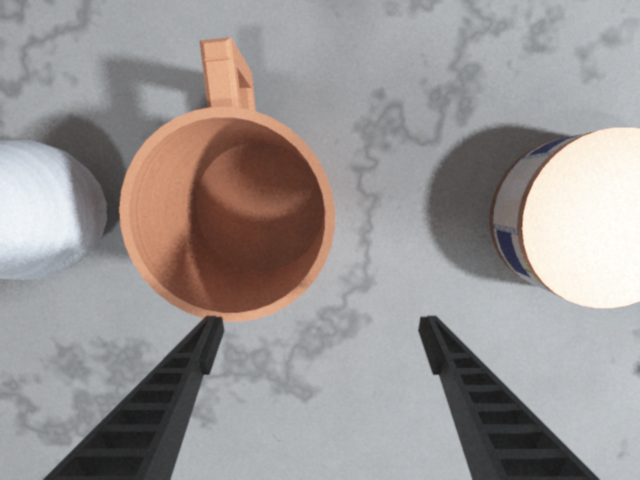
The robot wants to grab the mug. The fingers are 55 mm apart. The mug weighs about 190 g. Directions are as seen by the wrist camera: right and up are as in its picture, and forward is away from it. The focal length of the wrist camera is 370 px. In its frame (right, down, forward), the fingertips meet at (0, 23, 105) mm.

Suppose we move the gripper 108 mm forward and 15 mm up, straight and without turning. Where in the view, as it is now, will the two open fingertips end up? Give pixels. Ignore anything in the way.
(273, 254) and (369, 254)

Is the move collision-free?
No.
